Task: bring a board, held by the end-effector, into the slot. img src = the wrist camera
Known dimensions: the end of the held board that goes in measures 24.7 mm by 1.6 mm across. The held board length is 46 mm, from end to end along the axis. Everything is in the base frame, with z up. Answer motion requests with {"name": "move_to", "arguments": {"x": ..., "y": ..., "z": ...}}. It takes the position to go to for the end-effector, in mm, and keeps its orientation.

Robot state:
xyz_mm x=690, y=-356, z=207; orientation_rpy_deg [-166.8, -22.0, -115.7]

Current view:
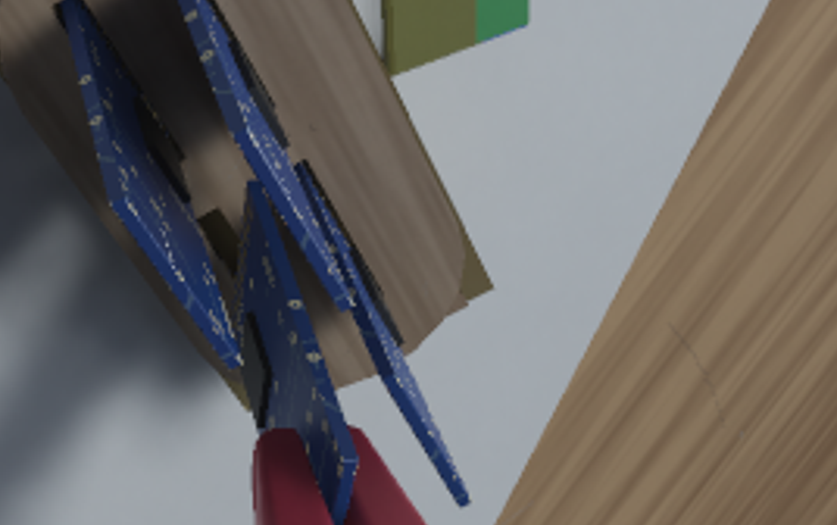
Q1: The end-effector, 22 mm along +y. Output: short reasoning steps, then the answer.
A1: Now at x=690, y=-356, z=207
Move by x=0, y=22, z=0
x: 690 + 0 = 690
y: -356 + 22 = -334
z: 207 + 0 = 207
Answer: {"name": "move_to", "arguments": {"x": 690, "y": -334, "z": 207}}
